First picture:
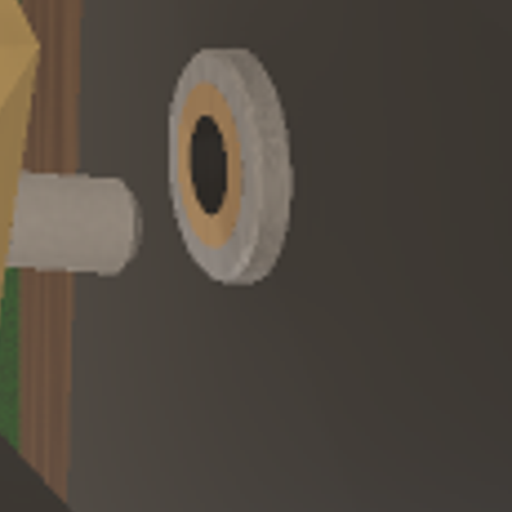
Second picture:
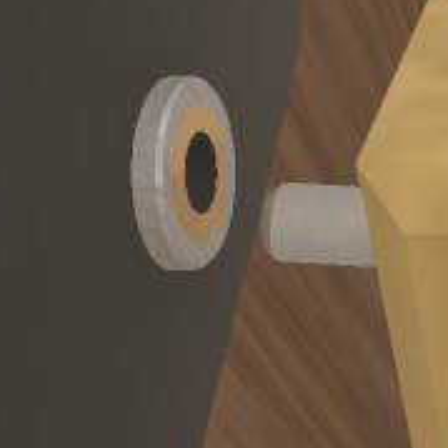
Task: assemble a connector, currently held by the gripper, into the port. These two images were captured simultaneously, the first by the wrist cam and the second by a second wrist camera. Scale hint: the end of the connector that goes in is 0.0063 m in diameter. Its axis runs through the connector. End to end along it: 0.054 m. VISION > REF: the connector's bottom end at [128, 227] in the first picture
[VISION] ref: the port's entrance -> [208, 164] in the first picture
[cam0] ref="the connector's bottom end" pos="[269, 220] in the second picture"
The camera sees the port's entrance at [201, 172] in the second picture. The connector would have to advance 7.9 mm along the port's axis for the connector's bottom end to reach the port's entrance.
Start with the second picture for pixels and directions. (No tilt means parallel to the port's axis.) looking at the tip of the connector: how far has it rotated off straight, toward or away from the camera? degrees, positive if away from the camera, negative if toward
-4°
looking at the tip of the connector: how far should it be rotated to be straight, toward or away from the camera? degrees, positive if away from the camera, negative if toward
+4°
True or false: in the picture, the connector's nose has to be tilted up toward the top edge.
False
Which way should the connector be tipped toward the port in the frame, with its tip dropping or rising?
dropping
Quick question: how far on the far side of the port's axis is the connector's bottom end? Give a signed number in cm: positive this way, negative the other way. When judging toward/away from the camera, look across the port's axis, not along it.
-0.58
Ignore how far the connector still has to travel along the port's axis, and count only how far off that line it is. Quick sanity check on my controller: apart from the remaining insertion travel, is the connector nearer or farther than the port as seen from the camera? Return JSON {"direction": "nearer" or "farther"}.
{"direction": "nearer"}
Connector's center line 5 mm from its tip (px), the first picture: [55, 221]
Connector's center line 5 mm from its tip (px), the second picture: [332, 224]
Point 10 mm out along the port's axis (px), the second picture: [318, 169]
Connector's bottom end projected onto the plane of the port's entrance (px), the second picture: [172, 222]
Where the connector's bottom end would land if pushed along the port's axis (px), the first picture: [245, 224]
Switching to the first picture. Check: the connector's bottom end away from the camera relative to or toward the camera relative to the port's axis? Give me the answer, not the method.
Toward
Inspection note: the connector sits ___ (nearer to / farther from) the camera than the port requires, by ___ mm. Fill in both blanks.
Nearer to, 5.8 mm
